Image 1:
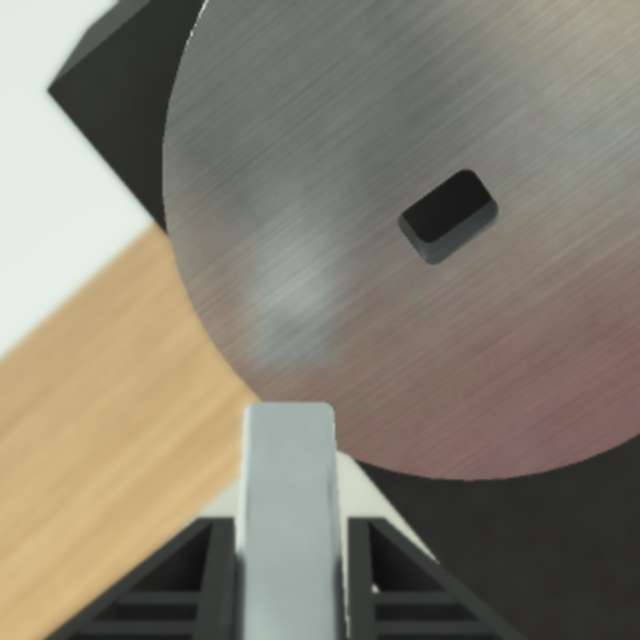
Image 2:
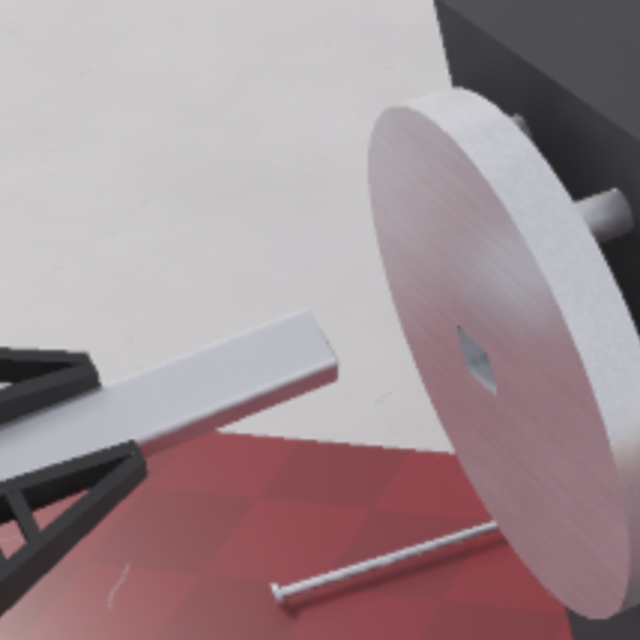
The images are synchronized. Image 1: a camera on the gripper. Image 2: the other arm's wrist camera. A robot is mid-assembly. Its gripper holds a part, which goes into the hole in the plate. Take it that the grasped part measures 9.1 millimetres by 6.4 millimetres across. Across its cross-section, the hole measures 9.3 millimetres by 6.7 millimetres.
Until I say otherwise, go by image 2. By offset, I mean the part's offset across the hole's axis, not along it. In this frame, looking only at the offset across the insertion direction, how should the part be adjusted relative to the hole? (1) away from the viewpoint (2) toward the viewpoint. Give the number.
2
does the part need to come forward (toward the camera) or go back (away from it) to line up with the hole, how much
forward, 23 mm
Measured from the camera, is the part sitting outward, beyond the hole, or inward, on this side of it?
Outward
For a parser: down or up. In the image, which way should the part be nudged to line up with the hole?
down
